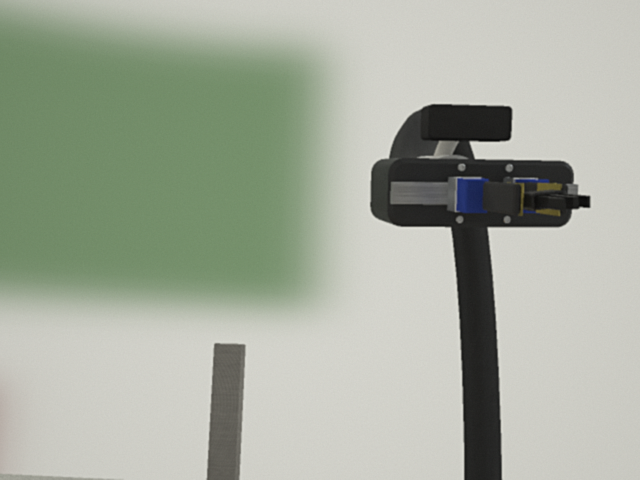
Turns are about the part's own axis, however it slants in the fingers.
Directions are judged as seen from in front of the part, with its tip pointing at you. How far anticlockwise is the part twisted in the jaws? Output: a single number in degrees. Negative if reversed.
6
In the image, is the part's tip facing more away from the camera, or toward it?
Toward
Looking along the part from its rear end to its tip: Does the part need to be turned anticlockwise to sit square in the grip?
Yes
